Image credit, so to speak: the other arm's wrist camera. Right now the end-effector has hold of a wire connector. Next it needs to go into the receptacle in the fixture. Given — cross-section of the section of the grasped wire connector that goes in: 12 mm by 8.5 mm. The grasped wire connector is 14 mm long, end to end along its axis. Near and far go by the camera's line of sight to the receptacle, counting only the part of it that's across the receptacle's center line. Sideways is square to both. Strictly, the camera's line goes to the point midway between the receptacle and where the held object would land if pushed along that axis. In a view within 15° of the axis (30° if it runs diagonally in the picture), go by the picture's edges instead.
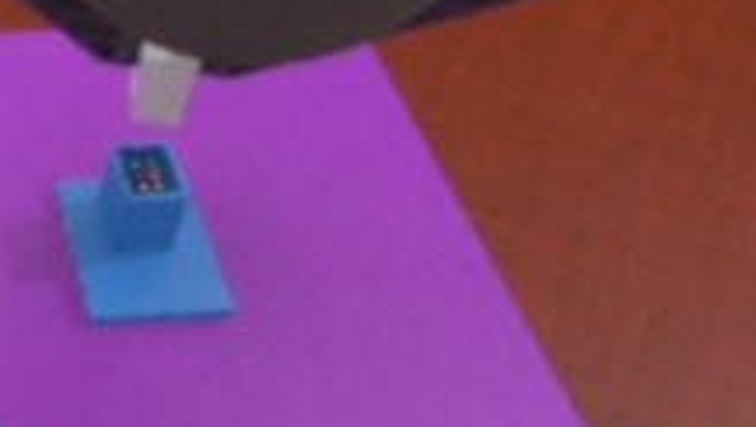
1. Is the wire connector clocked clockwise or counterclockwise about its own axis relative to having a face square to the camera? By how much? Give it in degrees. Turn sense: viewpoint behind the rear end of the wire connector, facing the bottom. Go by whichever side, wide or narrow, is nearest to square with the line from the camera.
6° counterclockwise

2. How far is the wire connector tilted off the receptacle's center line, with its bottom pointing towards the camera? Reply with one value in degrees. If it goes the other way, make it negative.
0

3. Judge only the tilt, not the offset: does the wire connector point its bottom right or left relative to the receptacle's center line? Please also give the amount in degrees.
0°

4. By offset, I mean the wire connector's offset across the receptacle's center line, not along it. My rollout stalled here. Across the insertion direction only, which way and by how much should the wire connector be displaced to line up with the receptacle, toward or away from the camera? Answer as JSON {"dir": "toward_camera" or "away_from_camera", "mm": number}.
{"dir": "toward_camera", "mm": 5}

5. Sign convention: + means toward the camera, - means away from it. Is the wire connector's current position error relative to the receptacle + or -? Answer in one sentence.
The error is -.

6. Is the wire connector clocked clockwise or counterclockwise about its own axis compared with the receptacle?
Clockwise

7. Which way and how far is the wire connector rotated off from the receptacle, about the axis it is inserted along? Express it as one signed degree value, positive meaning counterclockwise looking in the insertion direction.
-16°

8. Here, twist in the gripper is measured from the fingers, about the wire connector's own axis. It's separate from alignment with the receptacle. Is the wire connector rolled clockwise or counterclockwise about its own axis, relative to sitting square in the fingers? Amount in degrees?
0°

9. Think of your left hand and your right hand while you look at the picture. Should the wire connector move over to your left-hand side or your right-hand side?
It should move over to the right-hand side.

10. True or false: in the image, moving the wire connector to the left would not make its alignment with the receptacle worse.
False
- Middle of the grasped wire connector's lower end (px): [154, 101]
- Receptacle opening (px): [148, 169]
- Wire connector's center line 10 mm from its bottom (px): [166, 56]
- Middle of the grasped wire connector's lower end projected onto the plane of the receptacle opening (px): [143, 149]
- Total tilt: 0°
